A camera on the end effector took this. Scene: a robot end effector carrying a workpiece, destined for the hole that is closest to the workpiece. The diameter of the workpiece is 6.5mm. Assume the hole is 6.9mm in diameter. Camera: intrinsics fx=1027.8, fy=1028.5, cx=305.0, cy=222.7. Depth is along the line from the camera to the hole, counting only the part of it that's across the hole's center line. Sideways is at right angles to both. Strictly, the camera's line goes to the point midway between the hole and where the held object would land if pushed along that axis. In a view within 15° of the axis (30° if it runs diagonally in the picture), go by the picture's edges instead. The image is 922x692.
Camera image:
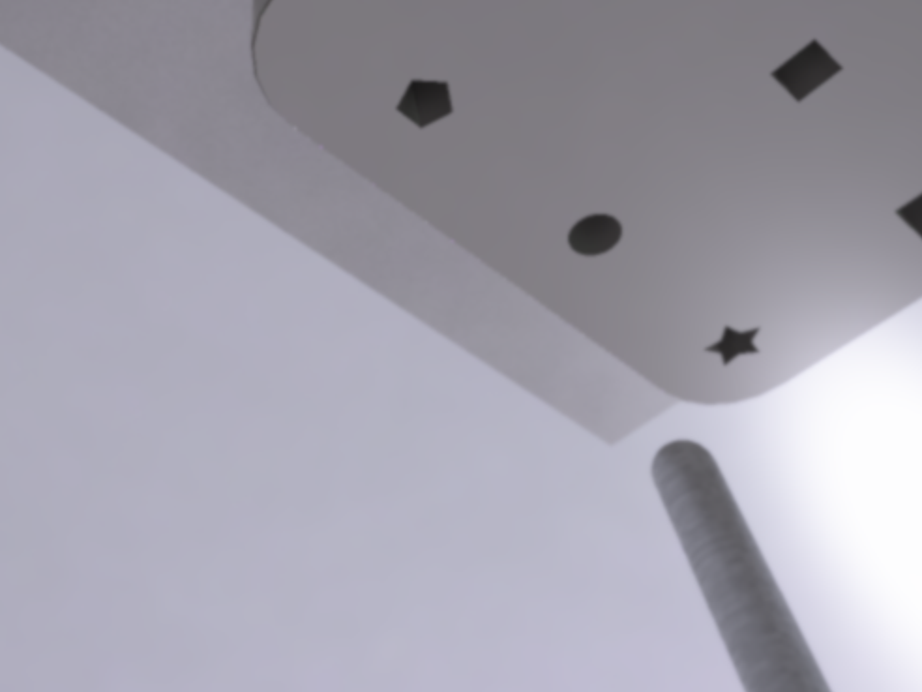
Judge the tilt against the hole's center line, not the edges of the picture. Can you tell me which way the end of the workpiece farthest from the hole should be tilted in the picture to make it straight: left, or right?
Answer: Left

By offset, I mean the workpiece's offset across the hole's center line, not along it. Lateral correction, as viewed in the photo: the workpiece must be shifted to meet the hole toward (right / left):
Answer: Right

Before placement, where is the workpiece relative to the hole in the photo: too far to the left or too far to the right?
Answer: It's too far to the left.

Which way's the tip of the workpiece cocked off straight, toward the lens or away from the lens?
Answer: Toward

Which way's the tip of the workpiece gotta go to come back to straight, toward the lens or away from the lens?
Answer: Away

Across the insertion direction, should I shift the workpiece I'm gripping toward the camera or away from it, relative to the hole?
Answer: I should shift it toward the camera.
